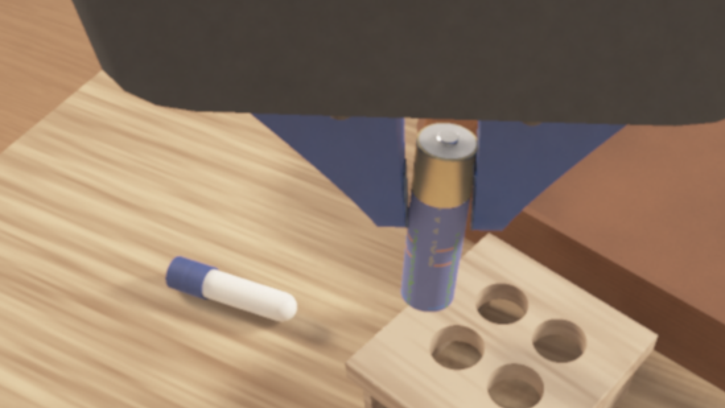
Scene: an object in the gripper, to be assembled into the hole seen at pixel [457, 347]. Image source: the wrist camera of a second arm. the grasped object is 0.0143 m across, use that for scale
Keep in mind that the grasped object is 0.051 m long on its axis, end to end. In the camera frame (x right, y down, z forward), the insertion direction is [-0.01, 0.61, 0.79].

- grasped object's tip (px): (427, 293)
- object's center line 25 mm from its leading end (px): (436, 223)
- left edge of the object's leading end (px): (400, 291)
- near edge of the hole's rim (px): (457, 370)
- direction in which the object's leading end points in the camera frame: [-0.11, 0.67, 0.74]
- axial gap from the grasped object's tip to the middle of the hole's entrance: 13.6 mm
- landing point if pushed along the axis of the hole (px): (427, 324)
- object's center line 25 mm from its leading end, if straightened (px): (426, 229)
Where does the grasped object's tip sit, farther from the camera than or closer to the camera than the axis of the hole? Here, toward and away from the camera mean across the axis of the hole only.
farther
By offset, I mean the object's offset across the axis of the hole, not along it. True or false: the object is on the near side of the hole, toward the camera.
False
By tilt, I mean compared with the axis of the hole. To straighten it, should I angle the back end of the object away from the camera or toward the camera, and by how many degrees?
Toward the camera, 5 degrees
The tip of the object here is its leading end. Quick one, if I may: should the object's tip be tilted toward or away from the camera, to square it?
Away
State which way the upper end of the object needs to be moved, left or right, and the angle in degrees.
Left, 5 degrees
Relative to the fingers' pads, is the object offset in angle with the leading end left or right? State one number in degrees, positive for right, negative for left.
-5
